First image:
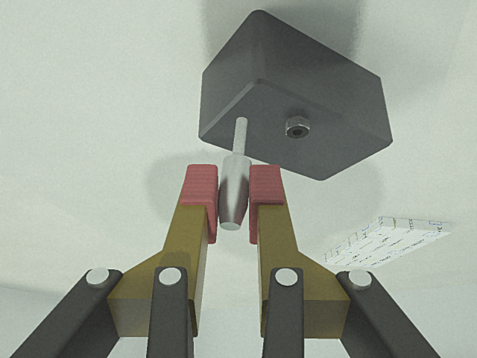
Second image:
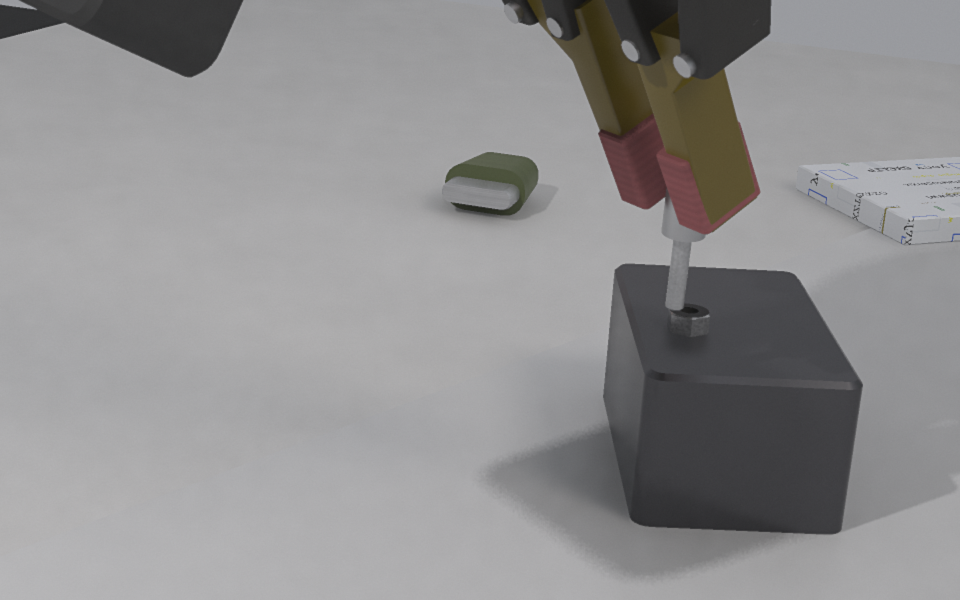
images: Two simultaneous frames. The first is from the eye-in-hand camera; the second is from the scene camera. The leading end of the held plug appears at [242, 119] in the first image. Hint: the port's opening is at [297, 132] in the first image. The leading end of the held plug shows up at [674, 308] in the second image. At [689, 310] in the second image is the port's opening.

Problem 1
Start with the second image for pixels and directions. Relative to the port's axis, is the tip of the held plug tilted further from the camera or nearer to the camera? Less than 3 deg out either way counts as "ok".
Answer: Further

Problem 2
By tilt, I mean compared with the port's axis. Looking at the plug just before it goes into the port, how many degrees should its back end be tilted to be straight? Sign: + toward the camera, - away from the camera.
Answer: -6°

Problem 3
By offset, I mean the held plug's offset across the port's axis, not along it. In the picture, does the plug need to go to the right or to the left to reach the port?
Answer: It needs to go to the right.

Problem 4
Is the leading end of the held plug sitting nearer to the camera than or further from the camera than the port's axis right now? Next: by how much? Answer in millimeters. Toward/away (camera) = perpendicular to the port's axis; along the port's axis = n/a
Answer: Nearer, 35.5 mm

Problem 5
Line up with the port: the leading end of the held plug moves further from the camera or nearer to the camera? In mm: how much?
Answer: Further, 35.5 mm
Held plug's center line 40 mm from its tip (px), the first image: [230, 224]
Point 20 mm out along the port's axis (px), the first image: [300, 173]
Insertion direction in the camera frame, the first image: [0.01, -0.90, 0.44]
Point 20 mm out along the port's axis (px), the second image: [697, 231]
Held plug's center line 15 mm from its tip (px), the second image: [681, 246]
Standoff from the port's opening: 12.8 mm
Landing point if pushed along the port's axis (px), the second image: [668, 362]
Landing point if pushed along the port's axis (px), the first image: [242, 90]

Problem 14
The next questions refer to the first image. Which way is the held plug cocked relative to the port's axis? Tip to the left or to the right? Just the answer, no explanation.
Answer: Right

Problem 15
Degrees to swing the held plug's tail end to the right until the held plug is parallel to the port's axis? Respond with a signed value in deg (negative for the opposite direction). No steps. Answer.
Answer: 5
